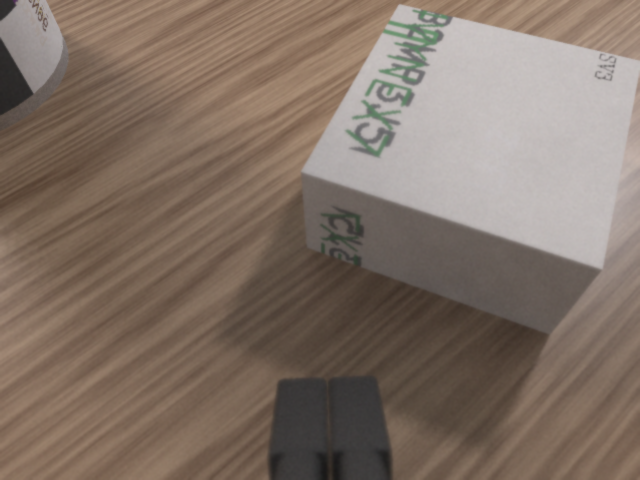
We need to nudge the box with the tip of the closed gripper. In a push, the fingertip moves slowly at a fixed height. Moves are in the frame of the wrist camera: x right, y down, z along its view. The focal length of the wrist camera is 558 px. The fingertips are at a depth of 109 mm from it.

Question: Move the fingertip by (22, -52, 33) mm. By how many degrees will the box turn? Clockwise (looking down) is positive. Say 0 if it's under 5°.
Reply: 12

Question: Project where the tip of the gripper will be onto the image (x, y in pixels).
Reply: (411, 170)

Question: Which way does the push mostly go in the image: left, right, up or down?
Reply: up

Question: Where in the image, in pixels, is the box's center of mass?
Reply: (469, 157)
